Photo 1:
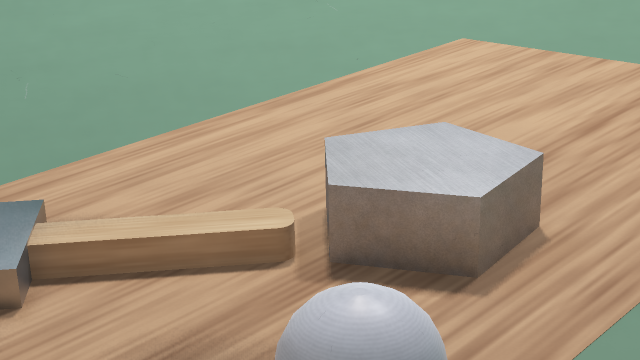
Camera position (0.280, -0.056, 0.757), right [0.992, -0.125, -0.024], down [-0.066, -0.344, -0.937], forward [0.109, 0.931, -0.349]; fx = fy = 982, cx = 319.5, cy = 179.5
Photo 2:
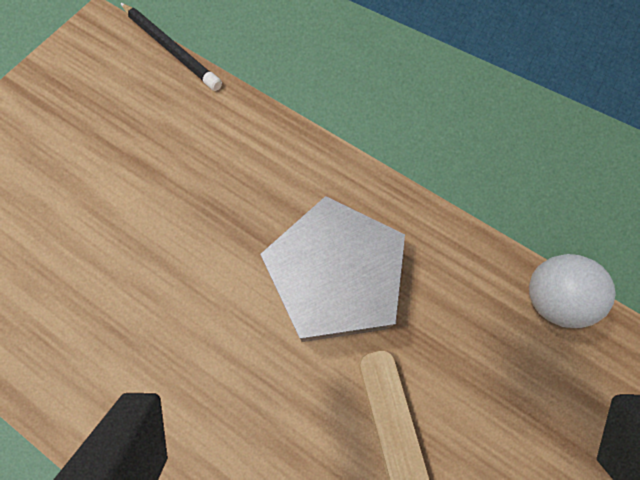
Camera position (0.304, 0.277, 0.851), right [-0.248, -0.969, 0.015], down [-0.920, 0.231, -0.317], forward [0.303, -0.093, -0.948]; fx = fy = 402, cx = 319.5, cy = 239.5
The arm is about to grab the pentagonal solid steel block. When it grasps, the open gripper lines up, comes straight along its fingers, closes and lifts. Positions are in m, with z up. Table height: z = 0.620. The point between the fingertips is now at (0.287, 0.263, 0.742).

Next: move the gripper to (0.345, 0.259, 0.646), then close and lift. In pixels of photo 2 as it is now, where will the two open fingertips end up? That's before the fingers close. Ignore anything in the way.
(223, 283) and (434, 284)

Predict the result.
It slips out of the fingers as they lift.
